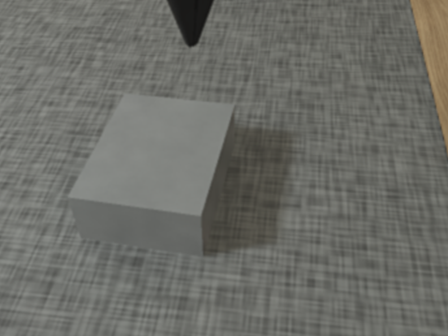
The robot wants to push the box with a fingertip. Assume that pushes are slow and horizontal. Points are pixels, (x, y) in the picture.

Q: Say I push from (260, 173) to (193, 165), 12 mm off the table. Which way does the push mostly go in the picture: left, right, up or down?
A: left

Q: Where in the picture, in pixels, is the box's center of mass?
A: (160, 168)

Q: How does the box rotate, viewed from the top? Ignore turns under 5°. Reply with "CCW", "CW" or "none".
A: CCW
